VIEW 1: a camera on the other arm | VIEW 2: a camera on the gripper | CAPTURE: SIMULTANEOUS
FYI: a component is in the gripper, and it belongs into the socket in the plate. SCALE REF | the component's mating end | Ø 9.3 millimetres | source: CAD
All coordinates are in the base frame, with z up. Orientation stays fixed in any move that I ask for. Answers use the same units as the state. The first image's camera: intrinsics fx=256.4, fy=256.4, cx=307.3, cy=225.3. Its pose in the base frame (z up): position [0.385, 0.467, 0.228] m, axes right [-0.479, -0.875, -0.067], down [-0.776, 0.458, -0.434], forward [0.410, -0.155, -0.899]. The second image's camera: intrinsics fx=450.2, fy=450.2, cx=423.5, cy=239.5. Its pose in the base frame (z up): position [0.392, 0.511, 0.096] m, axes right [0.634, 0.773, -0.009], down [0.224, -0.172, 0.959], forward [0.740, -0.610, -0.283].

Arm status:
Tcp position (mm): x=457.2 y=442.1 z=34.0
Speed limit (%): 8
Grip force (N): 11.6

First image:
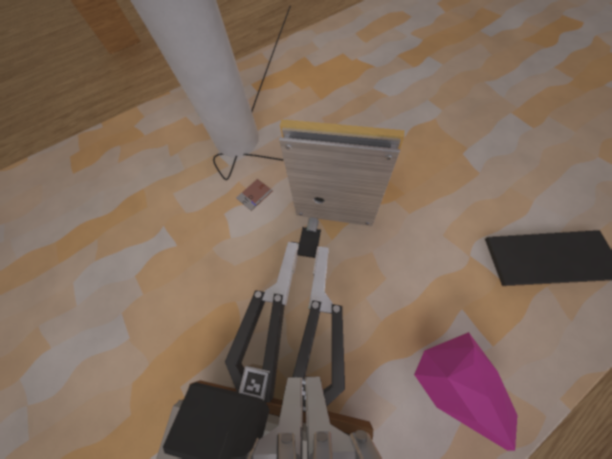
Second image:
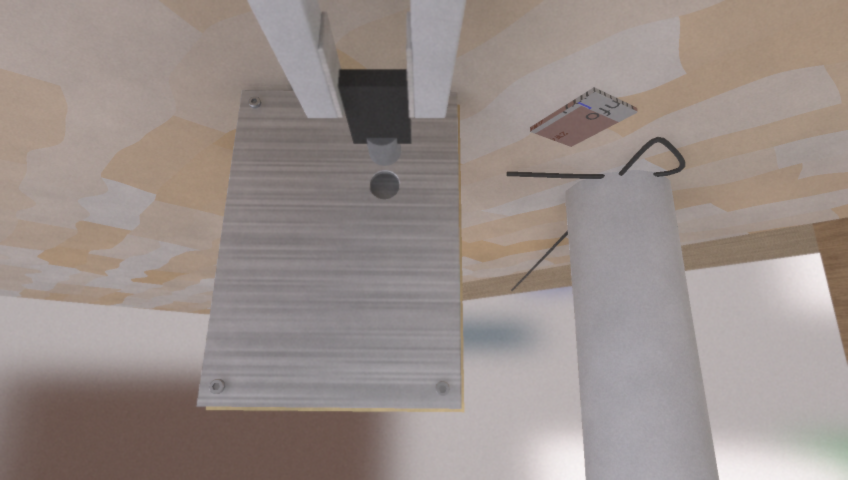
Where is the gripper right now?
x=457.2 y=442.1 z=34.0
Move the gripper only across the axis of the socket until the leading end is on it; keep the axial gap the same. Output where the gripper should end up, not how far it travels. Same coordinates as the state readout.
x=456.2 y=440.9 z=36.2
